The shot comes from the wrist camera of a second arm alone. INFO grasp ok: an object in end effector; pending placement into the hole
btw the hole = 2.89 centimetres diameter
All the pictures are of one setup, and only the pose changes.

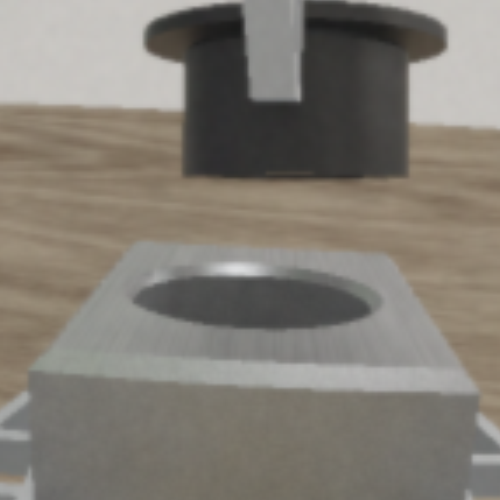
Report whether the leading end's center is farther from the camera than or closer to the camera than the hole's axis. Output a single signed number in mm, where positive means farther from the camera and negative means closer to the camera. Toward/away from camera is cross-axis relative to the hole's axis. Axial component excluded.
4

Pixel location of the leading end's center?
x=295, y=177

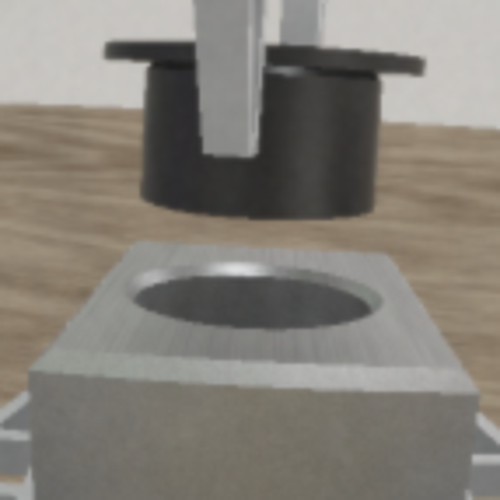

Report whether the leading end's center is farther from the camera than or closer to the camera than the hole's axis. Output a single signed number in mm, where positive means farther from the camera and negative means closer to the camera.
0

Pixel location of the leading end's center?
x=257, y=200

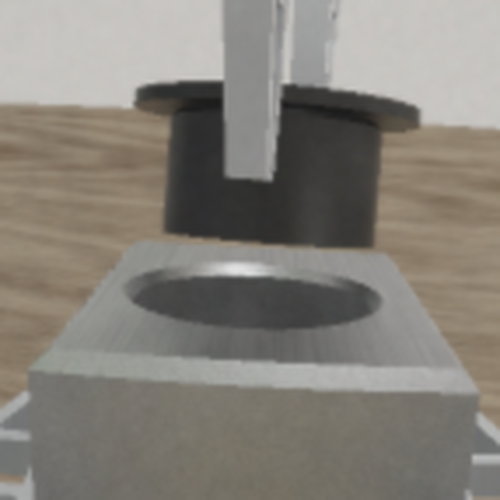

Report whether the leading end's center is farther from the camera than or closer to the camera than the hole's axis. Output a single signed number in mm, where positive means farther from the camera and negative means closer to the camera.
9

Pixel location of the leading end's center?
x=268, y=239

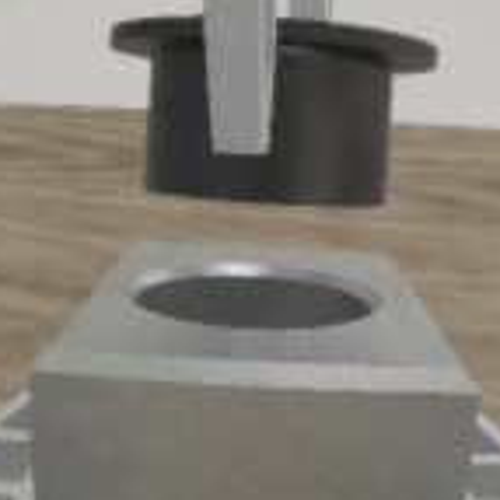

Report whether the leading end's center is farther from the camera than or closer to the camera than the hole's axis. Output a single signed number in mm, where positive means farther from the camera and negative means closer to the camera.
-3

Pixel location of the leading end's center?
x=264, y=196

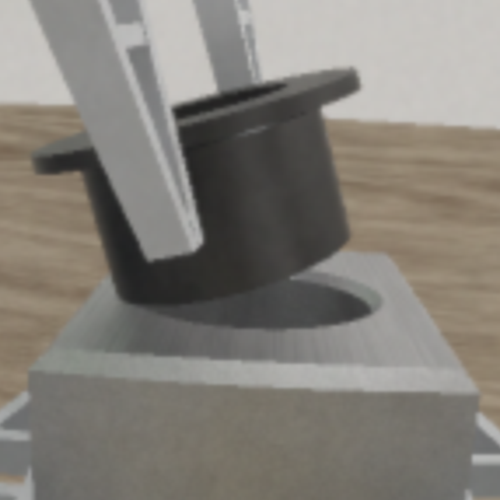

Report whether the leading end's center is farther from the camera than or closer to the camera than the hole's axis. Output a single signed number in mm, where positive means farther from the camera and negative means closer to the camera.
-5

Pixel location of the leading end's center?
x=232, y=259
